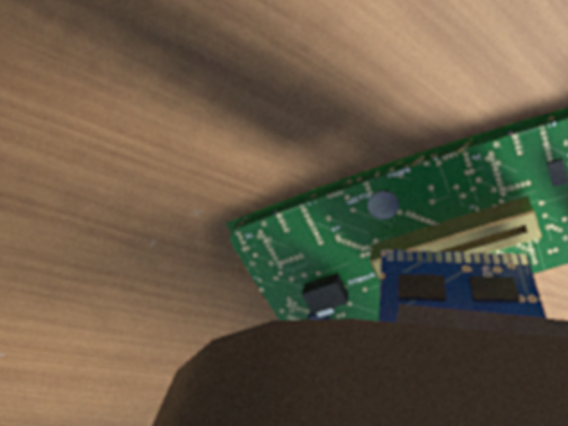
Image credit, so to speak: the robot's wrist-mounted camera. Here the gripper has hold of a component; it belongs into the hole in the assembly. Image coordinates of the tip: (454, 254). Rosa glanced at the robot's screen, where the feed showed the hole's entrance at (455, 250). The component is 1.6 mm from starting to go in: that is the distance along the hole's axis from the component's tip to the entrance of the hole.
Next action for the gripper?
Turn the component 22.7° counterclockwise, as seen from its back end. Then guide it straight in.

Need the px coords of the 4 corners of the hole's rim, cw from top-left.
(384, 267), (526, 224), (528, 232), (388, 275)

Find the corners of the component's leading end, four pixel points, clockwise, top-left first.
(381, 249), (527, 253), (526, 260), (380, 255)

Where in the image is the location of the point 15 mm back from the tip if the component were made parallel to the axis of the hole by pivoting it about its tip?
(461, 298)

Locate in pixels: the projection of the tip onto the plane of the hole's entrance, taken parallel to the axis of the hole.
(454, 250)
